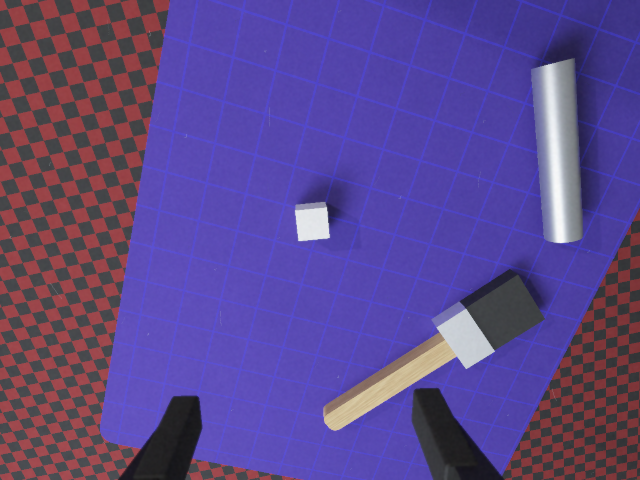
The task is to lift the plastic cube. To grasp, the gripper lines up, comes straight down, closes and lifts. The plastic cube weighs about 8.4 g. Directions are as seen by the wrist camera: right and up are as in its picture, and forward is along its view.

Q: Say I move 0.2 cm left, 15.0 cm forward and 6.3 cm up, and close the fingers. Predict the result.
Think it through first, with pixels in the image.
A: Open fingertips: (267, 218) and (356, 217)
Their height above the table: 1.7 cm
Way in: clear.
The fingers overlap it by 0.4 cm from their tips.
Width at the pads: 2.1 cm
Once gripped, the pads press on it head-on.
Weight: about 8.4 g
Center of mass: (312, 220), 0.4 cm horizontally from the middle of where it's gripped
The pads can hold that.
Answer: It's held firmly, and lifts cleanly.

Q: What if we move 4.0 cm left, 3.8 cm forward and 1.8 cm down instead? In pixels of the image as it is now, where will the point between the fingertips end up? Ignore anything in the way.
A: (206, 412)

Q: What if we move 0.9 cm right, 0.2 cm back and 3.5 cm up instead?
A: (338, 287)

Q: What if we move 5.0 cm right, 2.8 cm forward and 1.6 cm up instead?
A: (450, 328)
